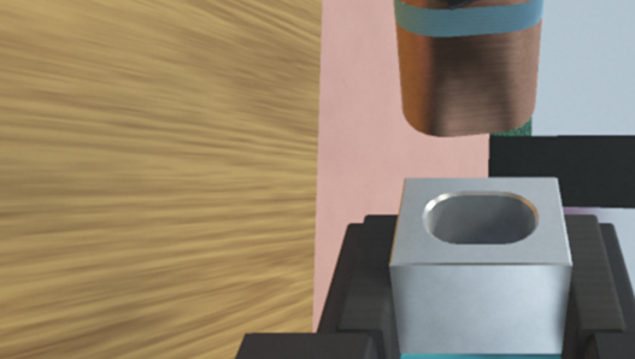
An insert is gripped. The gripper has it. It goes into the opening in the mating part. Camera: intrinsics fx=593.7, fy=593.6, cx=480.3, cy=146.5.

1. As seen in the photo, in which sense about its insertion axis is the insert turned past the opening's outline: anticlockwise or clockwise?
anticlockwise

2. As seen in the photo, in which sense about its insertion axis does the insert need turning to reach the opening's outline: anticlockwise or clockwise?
clockwise

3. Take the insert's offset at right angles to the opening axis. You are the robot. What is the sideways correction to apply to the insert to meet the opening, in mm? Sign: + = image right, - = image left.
+1.8 mm

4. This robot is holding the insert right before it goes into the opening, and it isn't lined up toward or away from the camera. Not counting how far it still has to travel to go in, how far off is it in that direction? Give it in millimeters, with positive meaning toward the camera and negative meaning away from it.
+10.2 mm

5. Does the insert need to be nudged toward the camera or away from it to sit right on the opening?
Away from it

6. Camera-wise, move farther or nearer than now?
Farther
